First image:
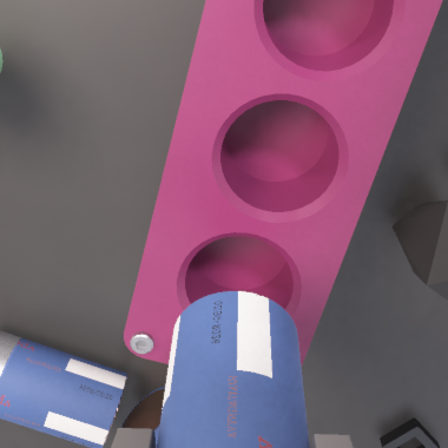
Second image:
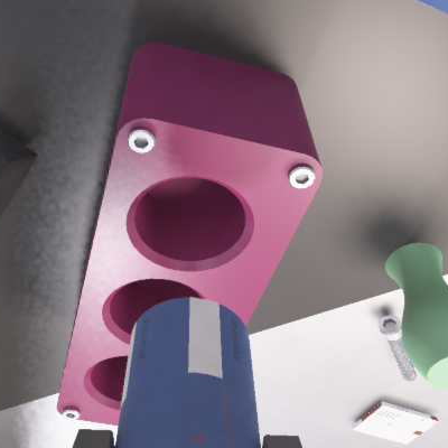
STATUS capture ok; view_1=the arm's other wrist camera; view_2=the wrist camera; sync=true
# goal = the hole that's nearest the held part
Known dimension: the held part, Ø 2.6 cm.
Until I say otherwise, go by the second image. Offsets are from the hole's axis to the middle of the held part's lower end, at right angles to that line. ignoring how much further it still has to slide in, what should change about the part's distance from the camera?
make it closer

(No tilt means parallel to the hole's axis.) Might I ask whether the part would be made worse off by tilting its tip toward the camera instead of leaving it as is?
No

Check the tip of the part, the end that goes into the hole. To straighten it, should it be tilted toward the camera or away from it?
Toward the camera

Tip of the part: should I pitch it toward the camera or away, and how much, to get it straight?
Toward, 9°
